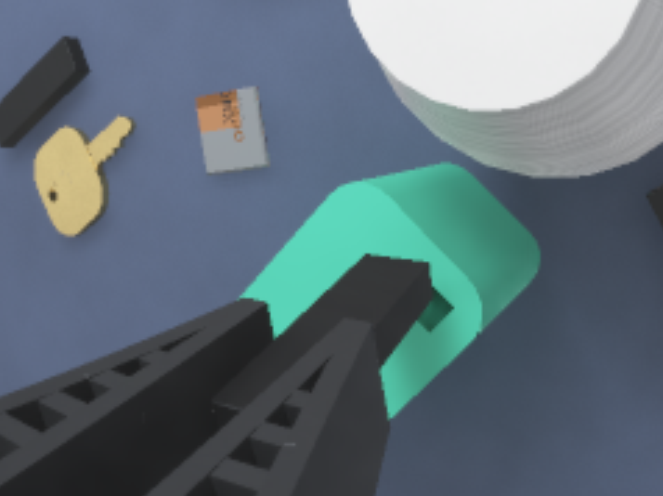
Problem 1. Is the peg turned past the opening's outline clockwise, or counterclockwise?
counterclockwise
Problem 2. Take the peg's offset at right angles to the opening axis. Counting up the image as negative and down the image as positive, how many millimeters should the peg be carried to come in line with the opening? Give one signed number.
+4.4 mm
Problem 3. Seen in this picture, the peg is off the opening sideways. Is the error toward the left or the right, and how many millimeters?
Toward the left, 1.2 mm
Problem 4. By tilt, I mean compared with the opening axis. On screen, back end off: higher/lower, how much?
Lower, 13°
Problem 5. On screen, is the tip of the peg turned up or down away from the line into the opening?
up
